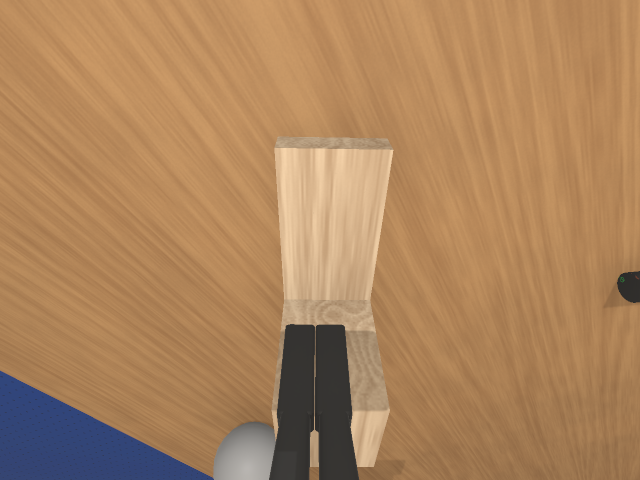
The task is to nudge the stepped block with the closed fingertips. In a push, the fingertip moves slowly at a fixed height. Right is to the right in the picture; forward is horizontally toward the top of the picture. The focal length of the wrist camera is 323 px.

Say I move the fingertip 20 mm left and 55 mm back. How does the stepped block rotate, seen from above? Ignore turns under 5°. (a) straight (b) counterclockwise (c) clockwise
b
